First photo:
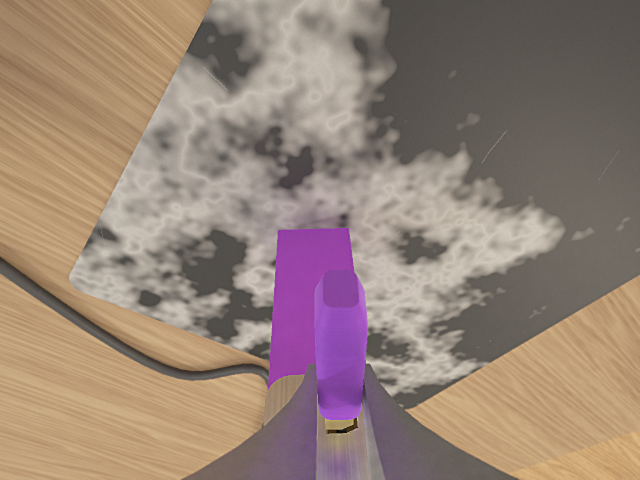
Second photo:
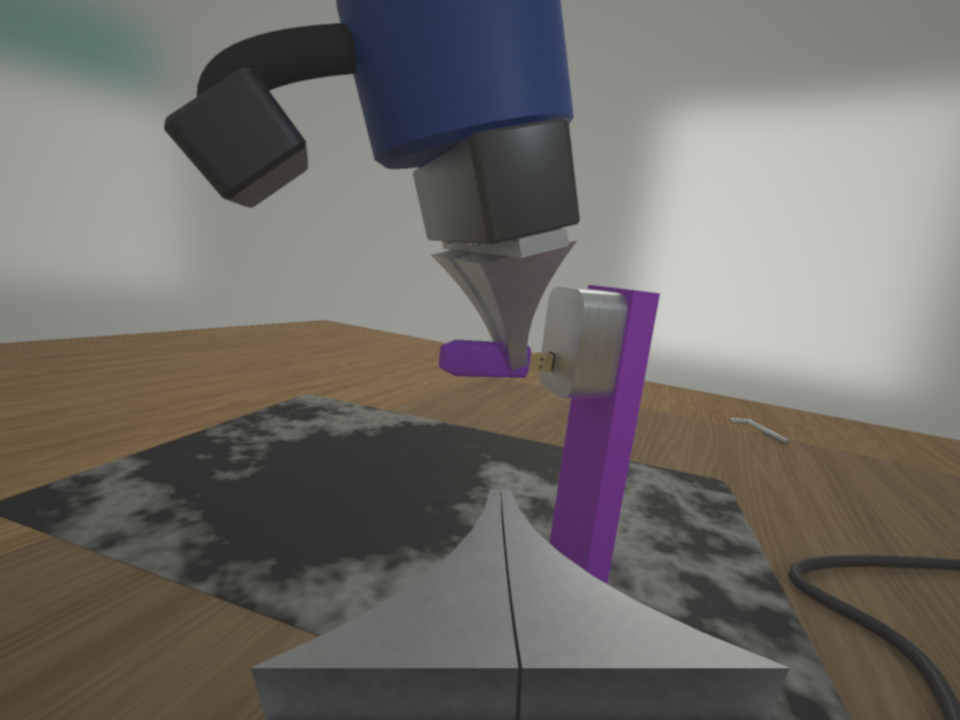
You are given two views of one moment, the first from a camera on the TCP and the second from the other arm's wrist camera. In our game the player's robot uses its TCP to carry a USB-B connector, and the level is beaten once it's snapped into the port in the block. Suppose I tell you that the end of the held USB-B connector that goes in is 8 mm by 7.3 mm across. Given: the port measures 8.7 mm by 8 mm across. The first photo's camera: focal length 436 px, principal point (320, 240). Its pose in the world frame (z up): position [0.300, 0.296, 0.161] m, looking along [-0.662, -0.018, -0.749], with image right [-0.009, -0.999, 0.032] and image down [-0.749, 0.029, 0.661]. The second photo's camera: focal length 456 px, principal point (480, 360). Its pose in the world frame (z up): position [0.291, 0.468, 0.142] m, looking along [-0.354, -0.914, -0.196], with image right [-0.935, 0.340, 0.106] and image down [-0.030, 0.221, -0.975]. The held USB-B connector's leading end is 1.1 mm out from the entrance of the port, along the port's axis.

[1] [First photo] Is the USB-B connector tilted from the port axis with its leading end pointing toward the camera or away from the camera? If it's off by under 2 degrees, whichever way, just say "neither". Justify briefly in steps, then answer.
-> Leading end at (338, 414)
50 mm back along its center line: (340, 290)
If it were straight, that would be at (344, 287)
The difference has a component of 2.2 px toward the camera
At about 3.92 px/mm, that's 2.2 / 3.92 = 0.6 mm
Its back end leans asin(0.6 / 50) = 1° that way, so its leading end points away from the camera
Final answer: neither

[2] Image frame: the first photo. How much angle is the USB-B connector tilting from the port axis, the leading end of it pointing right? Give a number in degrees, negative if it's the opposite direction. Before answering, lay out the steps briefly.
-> Leading end at (338, 414)
50 mm back along its center line: (340, 290)
If it were straight, that would be at (344, 287)
The difference has a component of 3.3 px left
At about 5.26 px/mm, that's 3.3 / 5.26 = 0.6 mm
Its back end leans asin(0.6 / 50) = 1° that way, so its leading end points right
Final answer: 1

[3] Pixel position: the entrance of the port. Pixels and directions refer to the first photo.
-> (341, 417)

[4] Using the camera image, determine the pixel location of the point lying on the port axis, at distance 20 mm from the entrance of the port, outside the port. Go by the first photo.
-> (343, 376)

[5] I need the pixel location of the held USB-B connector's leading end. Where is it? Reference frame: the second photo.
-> (548, 361)

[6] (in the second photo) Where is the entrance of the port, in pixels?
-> (549, 360)

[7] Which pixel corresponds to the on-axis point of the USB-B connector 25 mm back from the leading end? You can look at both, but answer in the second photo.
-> (498, 359)

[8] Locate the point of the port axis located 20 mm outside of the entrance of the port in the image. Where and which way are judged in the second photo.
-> (509, 359)

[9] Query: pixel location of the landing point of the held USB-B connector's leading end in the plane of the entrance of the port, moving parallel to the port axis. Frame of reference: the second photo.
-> (550, 361)

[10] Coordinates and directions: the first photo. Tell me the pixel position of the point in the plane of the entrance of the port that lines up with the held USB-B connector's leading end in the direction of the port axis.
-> (338, 416)
